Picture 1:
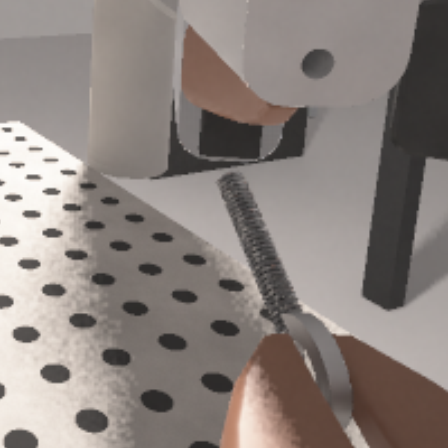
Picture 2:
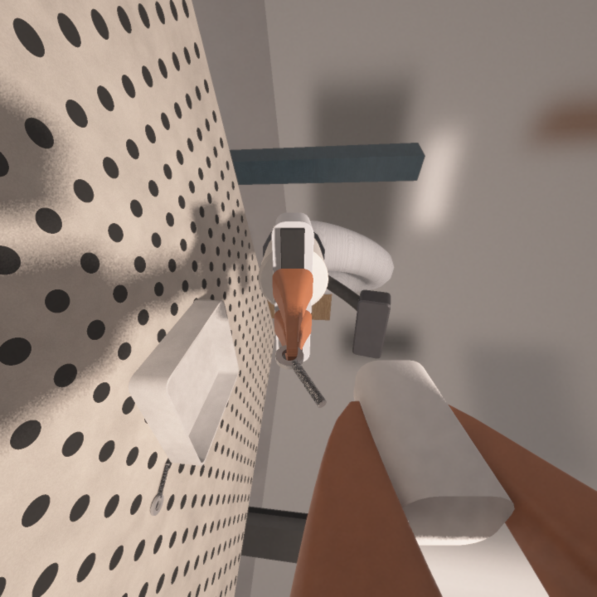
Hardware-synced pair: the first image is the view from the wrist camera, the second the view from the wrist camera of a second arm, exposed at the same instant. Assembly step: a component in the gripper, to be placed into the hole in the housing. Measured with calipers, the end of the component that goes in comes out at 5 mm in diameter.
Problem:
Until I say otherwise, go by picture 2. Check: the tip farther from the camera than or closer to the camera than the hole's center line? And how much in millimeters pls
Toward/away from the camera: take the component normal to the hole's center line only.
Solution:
farther, 7 mm
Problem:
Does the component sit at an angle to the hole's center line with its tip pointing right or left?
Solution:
right
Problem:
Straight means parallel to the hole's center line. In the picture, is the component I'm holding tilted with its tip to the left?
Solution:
No
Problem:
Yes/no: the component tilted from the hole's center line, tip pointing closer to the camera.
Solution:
no
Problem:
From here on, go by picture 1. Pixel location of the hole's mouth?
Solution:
(317, 64)
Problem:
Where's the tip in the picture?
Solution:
(230, 178)
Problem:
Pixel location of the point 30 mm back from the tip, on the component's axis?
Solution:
(302, 351)
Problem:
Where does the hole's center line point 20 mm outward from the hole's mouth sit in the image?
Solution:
(378, 108)
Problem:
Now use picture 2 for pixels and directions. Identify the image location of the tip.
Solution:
(322, 404)
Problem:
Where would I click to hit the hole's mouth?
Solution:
(371, 386)
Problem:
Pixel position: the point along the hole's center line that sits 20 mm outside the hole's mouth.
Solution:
(360, 355)
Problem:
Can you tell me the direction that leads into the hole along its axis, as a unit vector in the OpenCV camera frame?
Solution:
[0.00, 0.46, -0.89]
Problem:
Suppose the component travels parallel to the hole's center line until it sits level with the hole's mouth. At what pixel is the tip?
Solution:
(322, 406)
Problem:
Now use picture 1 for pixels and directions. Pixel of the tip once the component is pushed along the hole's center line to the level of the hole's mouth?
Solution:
(227, 175)
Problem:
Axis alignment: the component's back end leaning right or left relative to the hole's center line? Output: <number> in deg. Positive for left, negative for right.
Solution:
-8
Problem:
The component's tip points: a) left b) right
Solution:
a
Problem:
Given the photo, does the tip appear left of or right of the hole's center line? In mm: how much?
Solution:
left, 12 mm
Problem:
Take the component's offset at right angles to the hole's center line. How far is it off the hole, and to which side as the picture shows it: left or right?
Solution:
12 mm to the left
